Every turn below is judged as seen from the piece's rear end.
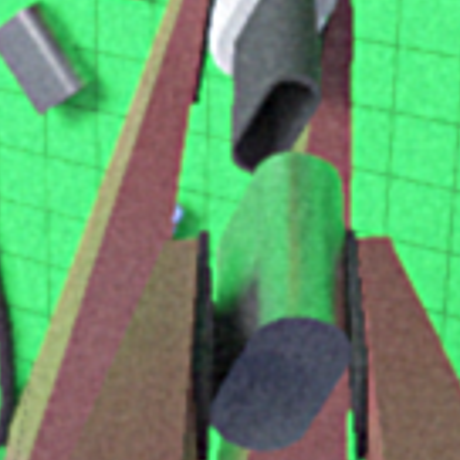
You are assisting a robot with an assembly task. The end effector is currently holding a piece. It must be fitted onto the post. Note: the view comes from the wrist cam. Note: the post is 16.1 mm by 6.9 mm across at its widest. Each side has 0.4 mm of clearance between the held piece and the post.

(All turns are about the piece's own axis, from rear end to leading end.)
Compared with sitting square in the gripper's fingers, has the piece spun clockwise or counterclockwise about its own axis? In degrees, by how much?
Clockwise, 24°
